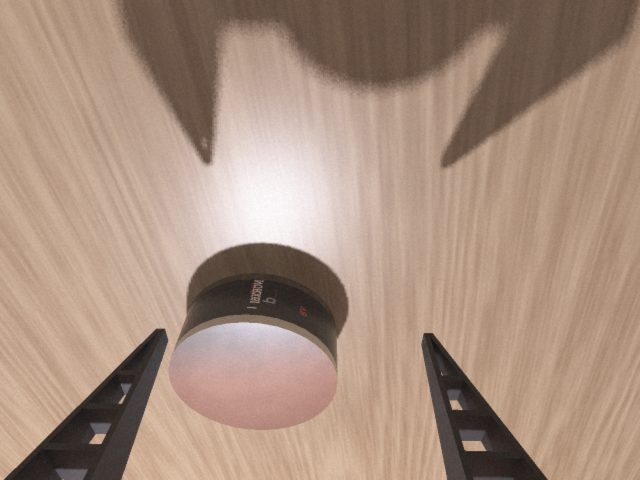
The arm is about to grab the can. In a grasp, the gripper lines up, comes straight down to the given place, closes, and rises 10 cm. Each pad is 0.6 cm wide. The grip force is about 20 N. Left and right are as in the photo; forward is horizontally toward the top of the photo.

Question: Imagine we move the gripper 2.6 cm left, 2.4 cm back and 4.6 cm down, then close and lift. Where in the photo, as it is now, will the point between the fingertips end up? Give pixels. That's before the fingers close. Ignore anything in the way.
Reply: [246, 298]

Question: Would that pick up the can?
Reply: No.
